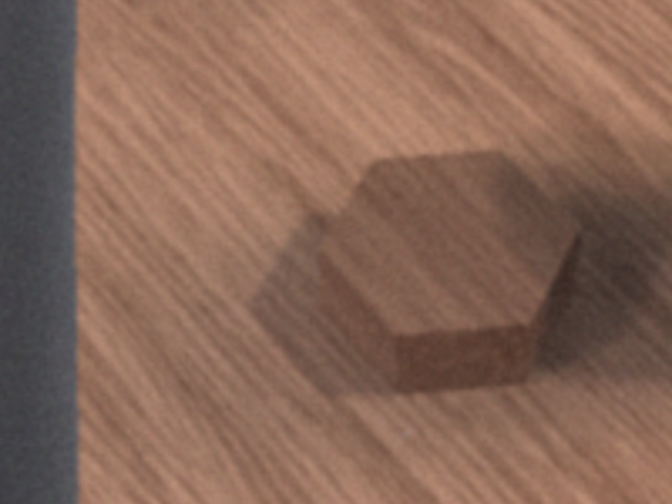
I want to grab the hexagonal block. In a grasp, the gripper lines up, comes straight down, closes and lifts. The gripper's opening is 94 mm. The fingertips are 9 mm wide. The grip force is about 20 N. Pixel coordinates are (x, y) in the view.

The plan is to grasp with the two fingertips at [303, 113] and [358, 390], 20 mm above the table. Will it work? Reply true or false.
false
